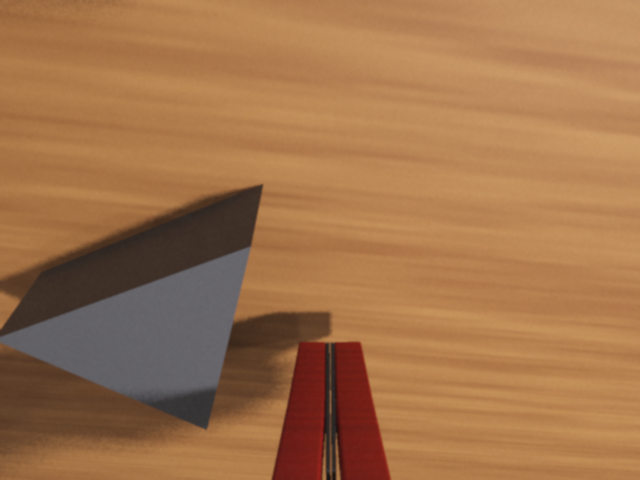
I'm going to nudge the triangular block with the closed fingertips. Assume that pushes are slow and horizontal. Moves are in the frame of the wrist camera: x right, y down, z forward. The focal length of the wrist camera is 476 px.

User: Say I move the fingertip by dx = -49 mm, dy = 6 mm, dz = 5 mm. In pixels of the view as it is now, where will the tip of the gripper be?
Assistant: [174, 369]

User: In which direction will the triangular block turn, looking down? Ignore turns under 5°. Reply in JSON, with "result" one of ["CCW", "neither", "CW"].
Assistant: {"result": "CW"}
